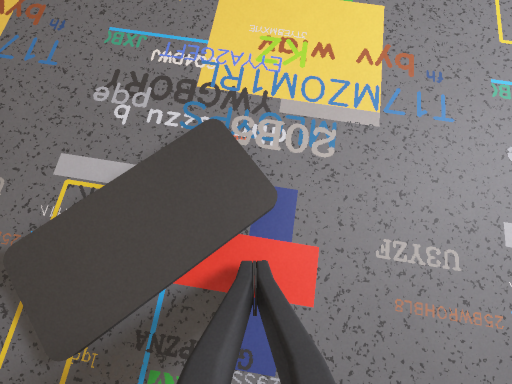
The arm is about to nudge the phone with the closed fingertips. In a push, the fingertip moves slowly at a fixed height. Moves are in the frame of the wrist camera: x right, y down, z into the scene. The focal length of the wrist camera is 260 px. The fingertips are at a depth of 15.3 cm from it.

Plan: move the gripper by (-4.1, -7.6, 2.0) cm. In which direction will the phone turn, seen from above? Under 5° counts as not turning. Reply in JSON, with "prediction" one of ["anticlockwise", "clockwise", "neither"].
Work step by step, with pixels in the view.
The push goes from (254, 273) to (193, 150).
In the view, it goes mostly up.
The center of mass is at (148, 226).
The push's line passes right of the center of mass.
Pushing up, right of the center of mass, turns it counterclockwise.
Answer: {"prediction": "anticlockwise"}
